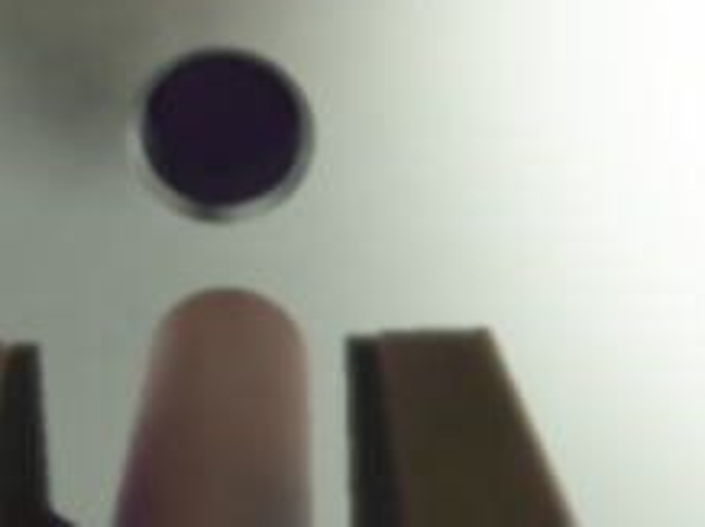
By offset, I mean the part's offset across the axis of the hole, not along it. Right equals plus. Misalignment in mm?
1 mm

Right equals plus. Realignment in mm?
-1 mm

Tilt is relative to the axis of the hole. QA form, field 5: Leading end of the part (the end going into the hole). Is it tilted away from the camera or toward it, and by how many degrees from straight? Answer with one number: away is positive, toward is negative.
7°

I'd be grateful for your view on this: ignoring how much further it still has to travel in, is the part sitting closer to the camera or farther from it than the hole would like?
farther

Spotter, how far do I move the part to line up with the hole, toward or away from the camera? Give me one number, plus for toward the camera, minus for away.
+7 mm

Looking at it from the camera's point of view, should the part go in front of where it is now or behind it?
front
